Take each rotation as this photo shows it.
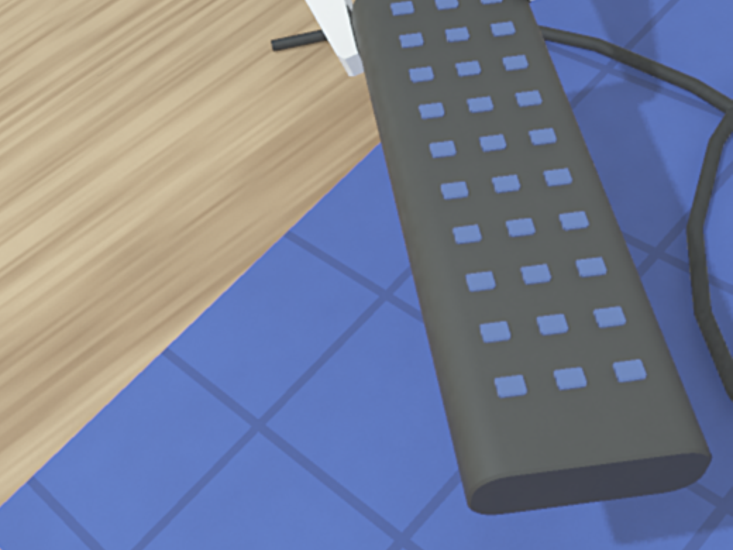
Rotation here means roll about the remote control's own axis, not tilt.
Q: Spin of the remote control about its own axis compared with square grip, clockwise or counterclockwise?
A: Clockwise
